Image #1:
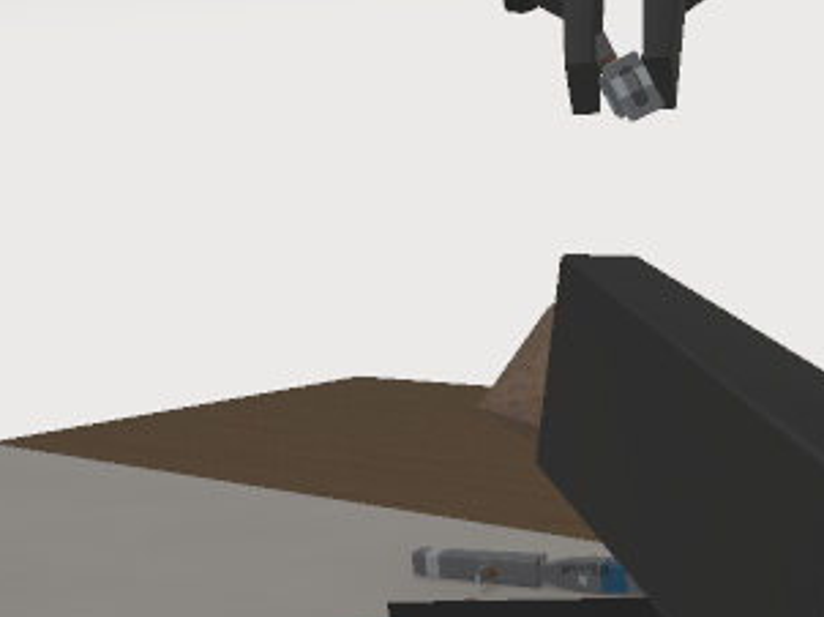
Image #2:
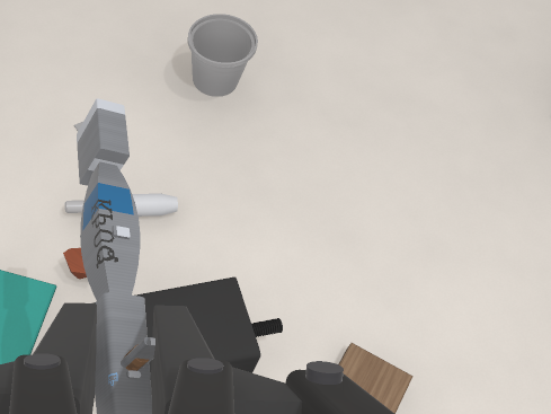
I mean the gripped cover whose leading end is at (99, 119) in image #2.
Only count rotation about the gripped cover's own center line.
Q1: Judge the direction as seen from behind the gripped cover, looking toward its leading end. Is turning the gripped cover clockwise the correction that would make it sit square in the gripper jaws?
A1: No

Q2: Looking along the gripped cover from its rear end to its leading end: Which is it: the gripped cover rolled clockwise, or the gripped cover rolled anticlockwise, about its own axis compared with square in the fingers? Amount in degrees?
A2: Clockwise, 24°

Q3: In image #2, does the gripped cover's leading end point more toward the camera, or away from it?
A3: Away
